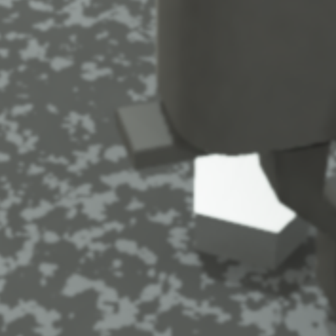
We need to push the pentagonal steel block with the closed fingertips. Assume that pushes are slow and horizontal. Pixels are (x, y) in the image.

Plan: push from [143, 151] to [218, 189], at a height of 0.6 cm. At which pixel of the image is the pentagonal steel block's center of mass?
[251, 204]

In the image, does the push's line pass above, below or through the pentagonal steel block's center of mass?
Through it

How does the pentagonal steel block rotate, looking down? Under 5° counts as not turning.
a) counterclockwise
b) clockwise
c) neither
c
